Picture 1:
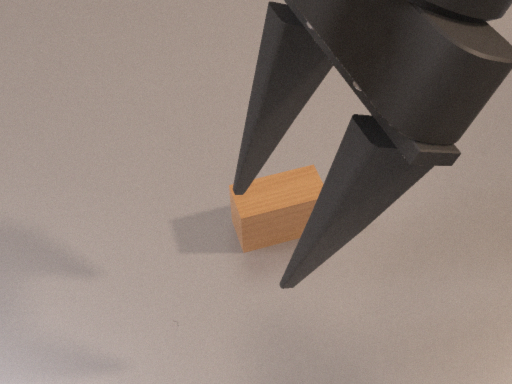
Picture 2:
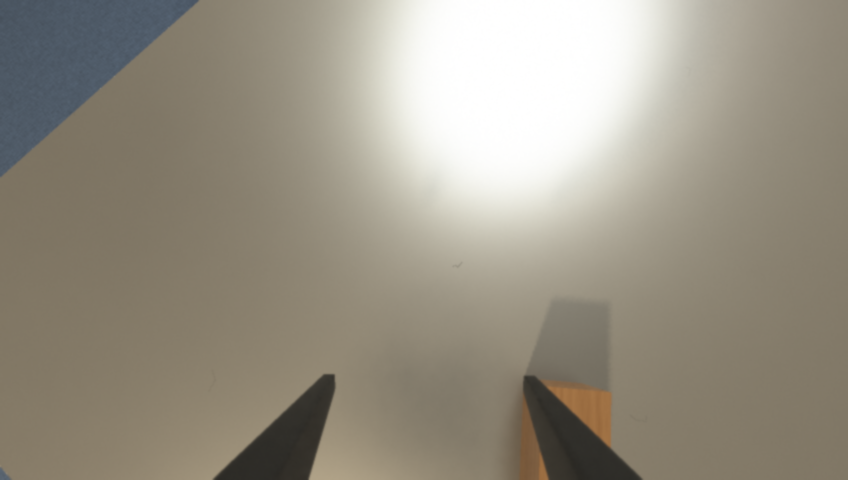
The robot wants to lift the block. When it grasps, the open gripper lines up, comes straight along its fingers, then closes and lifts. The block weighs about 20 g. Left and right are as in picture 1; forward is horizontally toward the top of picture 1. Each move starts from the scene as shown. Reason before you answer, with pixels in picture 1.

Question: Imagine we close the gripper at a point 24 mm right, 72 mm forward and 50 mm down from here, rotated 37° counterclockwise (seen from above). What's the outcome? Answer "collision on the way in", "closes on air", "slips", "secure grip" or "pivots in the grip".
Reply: Open fingertips: [265, 167] and [344, 201]
Their height above the table: 16 mm
Way in: clear.
The fingers overlap it by 15 mm from their tips.
They meet a corner or a slope.
That's too steep for friction to hold.
Answer: slips

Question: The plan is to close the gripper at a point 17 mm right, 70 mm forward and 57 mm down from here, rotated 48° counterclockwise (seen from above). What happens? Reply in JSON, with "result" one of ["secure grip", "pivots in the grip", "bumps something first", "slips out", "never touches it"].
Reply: Open fingertips: [249, 184] and [334, 206]
Their height above the table: 10 mm
Way in: clear.
The fingers overlap it by 22 mm from their tips.
They meet a corner or a slope.
That's too steep for friction to hold.
Answer: {"result": "slips out"}

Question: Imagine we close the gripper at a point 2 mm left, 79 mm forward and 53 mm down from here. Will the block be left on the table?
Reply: Open fingertips: [242, 149] and [275, 210]
Their height above the table: 13 mm
Way in: a finger hits the block at [292, 185].
Answer: Yes.

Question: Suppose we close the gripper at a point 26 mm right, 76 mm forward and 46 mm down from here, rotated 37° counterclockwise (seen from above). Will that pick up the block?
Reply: Open fingertips: [269, 157] and [348, 191]
Their height above the table: 20 mm
Way in: clear.
The fingers overlap it by 5 mm from their tips.
They only catch its edge, so the first finger pushes it aside.
Answer: No.

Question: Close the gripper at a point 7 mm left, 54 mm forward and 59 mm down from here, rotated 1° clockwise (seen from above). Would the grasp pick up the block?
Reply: Open fingertips: [234, 188] and [264, 255]
Their height above the table: 7 mm
Way in: clear.
The fingers overlap it by 27 mm from their tips.
Width at the pads: 23 mm
Once gripped, the pads press on it head-on.
Weight: about 20 g
Center of mass: [278, 208]
The pads can hold that.
Answer: Yes
